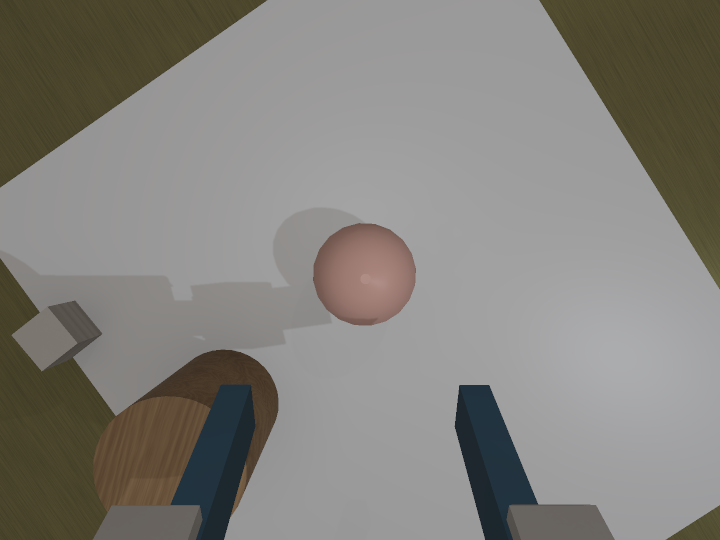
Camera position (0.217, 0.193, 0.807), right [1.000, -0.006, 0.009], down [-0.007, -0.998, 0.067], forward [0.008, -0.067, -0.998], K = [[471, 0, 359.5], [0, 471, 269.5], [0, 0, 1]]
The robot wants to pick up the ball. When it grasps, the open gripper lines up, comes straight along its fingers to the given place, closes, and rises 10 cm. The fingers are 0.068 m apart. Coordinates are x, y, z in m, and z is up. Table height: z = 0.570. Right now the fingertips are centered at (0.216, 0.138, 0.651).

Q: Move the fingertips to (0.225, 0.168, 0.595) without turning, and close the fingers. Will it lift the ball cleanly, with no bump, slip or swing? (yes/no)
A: yes

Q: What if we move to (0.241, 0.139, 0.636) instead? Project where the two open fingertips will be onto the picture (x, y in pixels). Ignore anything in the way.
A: (331, 383) and (514, 383)

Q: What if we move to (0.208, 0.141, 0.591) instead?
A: (263, 351) and (410, 351)
